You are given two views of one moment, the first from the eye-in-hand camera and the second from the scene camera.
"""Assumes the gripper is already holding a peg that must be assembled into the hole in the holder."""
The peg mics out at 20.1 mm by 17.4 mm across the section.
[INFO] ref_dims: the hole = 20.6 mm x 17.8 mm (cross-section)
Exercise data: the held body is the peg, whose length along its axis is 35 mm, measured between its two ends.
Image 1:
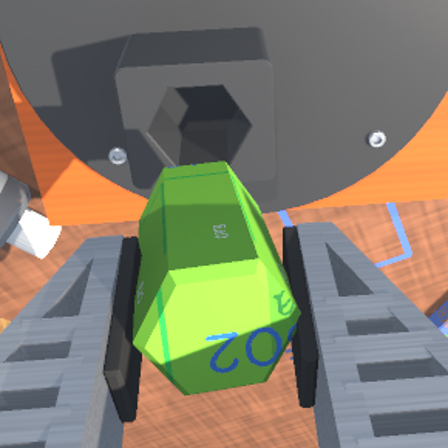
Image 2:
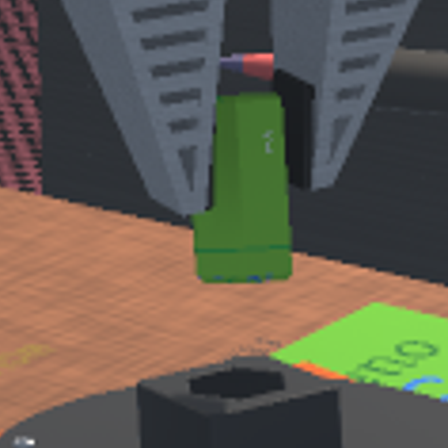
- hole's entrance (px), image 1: (199, 129)
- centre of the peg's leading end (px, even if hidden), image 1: (198, 209)
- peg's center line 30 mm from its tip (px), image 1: (217, 310)
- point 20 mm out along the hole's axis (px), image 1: (196, 183)
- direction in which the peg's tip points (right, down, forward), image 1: [-0.18, -0.35, 0.92]
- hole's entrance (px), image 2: (236, 382)
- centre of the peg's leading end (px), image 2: (244, 281)
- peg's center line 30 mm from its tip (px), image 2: (234, 121)
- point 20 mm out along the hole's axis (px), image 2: (230, 281)
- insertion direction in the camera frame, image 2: [0.09, 0.98, 0.17]
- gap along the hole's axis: 21.0 mm
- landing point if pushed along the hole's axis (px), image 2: (250, 388)
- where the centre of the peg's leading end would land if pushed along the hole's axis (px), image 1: (201, 149)
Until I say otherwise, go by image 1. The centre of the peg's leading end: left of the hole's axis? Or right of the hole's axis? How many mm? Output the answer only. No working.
right, 0.5 mm
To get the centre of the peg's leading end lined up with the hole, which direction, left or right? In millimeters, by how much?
left, 0.5 mm
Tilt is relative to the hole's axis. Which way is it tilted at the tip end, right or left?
left
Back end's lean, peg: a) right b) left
a
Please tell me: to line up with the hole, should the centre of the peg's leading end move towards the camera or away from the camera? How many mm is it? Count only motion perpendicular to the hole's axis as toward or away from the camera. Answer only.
towards, 4.6 mm
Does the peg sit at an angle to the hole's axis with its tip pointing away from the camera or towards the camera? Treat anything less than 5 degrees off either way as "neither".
away
